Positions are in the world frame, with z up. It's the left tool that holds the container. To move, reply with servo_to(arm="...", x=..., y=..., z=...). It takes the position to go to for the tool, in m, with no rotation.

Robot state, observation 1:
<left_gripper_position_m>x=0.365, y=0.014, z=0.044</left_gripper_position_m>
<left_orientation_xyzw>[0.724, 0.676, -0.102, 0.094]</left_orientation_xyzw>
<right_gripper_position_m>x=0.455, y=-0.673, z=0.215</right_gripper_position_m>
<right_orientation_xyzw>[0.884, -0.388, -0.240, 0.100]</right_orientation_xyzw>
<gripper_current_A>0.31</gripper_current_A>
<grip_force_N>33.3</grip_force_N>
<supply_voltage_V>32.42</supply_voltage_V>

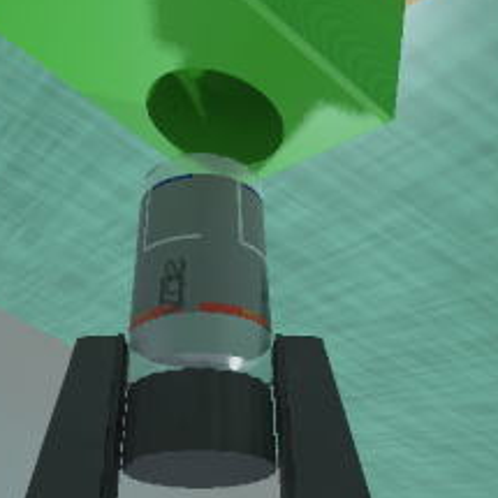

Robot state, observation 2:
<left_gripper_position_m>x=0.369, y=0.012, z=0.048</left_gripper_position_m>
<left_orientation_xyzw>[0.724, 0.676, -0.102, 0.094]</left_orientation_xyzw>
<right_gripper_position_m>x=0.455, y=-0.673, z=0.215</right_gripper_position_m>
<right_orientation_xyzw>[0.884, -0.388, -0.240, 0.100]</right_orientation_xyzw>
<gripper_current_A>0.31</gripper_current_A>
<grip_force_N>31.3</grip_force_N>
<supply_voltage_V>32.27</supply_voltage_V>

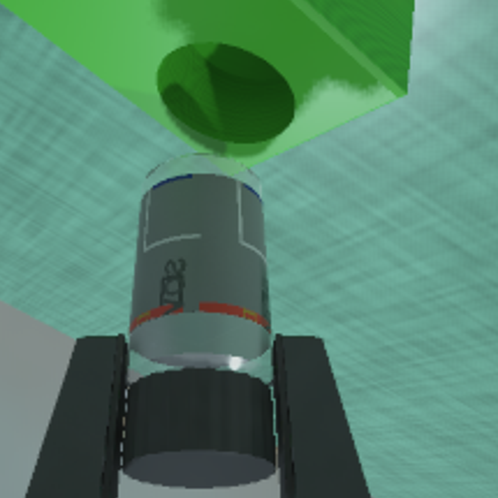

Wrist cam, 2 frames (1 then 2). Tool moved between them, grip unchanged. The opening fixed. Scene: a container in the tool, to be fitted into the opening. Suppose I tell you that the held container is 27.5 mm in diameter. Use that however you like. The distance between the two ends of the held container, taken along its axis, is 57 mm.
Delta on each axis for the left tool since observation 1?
x=0.004, y=-0.002, z=0.004
